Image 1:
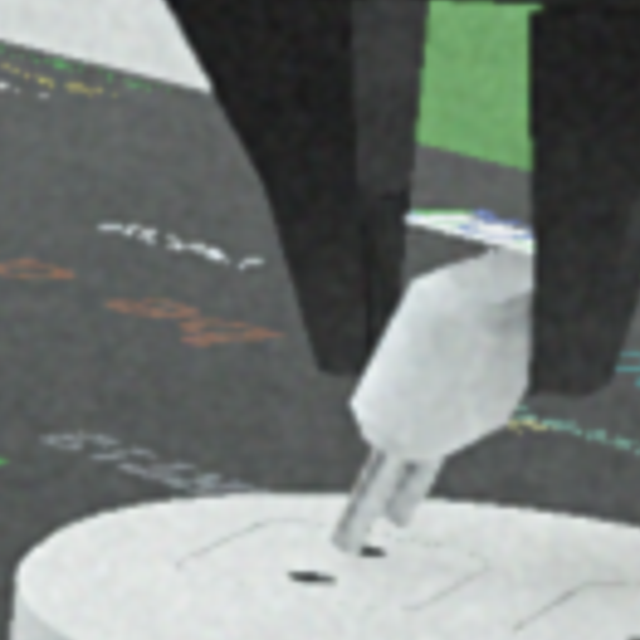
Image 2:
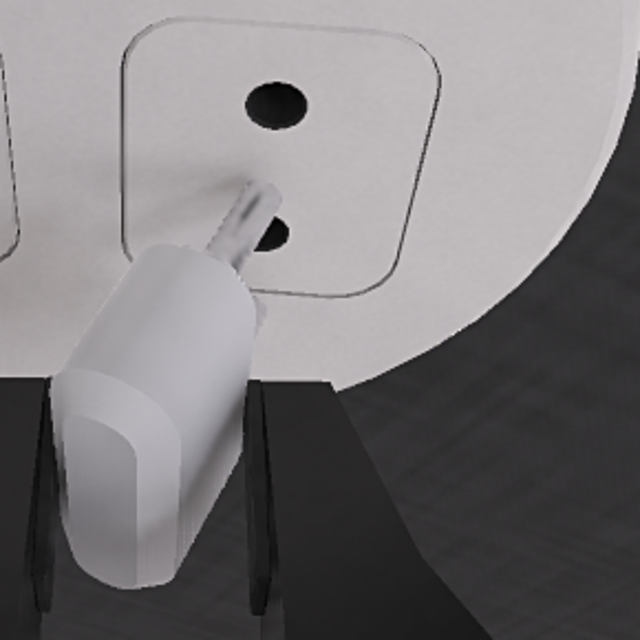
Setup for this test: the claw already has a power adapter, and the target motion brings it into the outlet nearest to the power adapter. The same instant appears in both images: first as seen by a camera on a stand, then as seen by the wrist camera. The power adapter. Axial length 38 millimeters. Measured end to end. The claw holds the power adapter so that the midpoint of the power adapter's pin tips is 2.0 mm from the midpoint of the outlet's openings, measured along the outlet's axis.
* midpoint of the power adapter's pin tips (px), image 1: (368, 534)
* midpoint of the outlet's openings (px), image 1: (338, 564)
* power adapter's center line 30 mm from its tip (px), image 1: (472, 332)
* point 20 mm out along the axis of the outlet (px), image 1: (355, 408)
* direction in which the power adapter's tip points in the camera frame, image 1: [-0.44, 0.81, 0.39]
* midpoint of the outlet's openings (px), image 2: (268, 173)
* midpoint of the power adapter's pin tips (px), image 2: (259, 251)
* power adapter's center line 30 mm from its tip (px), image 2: (140, 447)
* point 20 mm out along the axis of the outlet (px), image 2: (259, 315)
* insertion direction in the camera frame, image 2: [0.10, -0.79, 0.60]
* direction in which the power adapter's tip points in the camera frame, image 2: [0.45, -0.71, 0.55]
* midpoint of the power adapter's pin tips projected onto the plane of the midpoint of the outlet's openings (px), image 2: (260, 238)
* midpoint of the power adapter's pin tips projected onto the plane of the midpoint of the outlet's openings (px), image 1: (366, 549)
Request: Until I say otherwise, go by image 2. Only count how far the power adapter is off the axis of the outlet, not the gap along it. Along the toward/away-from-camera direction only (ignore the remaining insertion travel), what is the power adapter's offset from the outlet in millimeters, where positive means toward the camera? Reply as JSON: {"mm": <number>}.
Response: {"mm": -10}
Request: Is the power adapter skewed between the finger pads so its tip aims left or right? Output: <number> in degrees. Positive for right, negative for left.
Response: 25.9
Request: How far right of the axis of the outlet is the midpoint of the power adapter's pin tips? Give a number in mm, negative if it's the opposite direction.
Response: 0
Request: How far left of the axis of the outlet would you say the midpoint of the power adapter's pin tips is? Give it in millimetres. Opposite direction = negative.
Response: 0
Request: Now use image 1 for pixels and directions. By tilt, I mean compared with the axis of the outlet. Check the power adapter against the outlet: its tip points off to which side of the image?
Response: Left
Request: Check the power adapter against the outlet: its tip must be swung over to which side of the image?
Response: Right
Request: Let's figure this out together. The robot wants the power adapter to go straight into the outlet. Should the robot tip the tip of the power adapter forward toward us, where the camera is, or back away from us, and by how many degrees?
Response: Forward toward us, 7.2 degrees.
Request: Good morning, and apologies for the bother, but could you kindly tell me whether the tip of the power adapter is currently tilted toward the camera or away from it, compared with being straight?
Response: Away
